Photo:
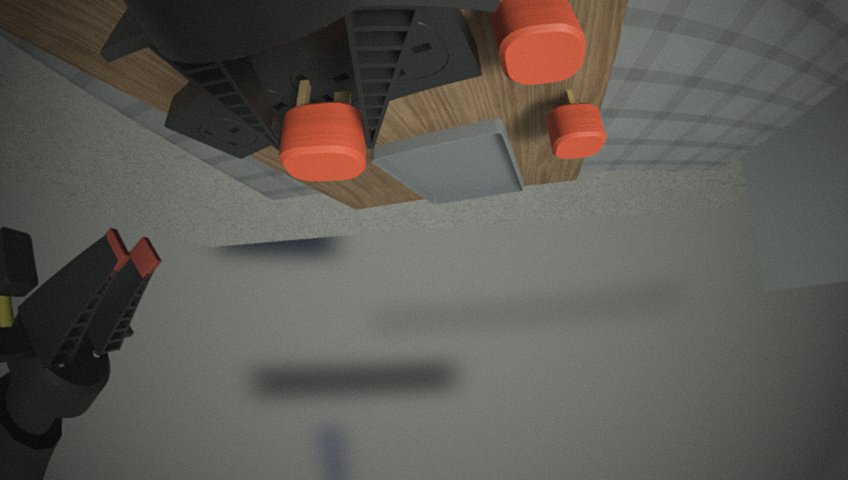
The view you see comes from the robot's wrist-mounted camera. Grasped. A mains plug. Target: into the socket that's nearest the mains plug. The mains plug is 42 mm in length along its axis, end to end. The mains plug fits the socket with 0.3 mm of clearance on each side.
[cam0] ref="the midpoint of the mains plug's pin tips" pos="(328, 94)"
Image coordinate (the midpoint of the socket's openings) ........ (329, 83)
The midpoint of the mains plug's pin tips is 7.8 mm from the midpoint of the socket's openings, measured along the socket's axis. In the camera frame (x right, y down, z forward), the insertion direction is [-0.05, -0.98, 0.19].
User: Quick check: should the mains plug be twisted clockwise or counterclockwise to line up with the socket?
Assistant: counterclockwise

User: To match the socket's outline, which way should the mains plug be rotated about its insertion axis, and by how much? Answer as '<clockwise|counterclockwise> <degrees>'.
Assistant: counterclockwise 27

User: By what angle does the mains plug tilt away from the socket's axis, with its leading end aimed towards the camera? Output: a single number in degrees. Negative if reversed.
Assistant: 1

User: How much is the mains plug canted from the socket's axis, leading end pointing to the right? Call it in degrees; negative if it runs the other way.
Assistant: 0

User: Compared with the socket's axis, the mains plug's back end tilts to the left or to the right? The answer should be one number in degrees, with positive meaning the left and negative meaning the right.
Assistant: 0

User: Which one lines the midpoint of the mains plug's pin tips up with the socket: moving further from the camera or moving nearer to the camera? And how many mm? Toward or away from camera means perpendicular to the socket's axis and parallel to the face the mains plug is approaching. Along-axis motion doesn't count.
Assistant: 1 mm further

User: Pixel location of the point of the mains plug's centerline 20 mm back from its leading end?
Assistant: (325, 127)

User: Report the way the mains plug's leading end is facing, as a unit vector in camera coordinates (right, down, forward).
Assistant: [-0.04, -0.98, 0.17]

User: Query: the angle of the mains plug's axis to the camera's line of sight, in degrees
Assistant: 55

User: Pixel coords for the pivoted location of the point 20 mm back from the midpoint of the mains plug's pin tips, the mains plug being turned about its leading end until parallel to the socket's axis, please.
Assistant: (325, 126)

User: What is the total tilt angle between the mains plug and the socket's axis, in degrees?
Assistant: 1

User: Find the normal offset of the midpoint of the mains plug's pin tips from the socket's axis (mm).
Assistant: 1
